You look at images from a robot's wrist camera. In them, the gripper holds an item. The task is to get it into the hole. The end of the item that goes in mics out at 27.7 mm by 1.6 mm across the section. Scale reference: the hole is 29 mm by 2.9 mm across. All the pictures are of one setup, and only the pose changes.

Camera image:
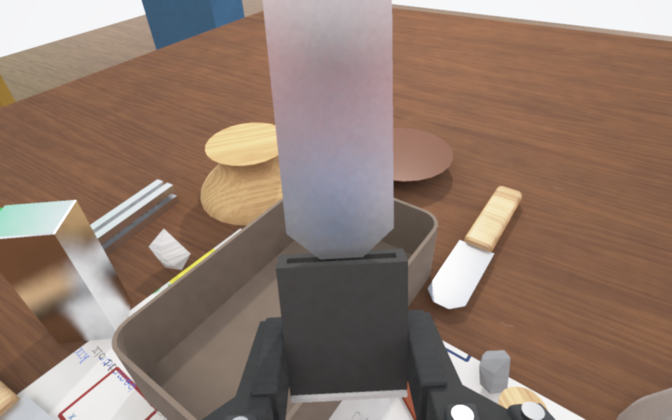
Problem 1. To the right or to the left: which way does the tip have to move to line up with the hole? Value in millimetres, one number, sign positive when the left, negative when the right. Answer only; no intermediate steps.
0.0

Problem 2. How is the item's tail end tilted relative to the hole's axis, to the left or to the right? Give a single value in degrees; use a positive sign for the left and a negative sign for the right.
0.0

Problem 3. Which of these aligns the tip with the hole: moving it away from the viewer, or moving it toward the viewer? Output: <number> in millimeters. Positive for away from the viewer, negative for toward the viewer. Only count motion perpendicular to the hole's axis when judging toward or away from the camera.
0.0

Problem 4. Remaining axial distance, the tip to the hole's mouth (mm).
0.2 mm

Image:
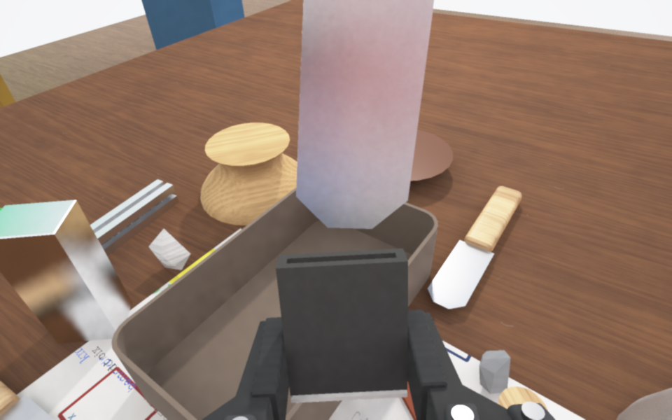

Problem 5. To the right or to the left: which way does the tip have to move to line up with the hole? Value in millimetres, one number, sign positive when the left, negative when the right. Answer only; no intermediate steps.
+2.5

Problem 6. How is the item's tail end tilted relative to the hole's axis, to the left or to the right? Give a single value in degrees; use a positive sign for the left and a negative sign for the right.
-7.0

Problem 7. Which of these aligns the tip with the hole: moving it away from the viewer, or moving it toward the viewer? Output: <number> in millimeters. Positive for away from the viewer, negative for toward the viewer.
+2.2

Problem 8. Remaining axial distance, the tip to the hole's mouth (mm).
9.5 mm

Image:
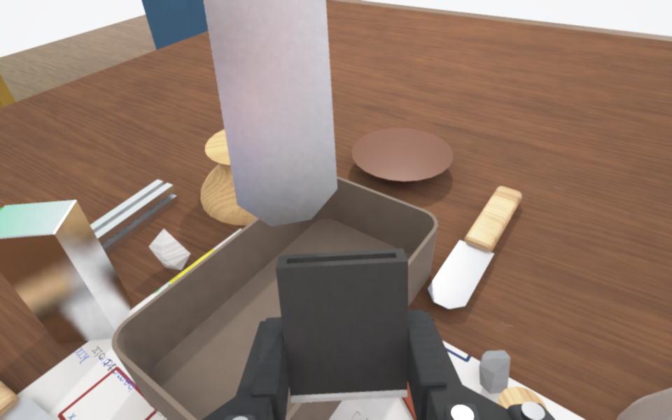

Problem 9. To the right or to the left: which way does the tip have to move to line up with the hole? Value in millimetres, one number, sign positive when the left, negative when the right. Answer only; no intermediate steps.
-12.9

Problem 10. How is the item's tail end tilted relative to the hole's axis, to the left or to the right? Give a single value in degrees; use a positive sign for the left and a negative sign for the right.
+0.6

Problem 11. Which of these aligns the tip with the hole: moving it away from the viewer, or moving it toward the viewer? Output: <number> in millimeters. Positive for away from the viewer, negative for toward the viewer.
-9.8

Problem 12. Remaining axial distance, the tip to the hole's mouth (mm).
7.5 mm
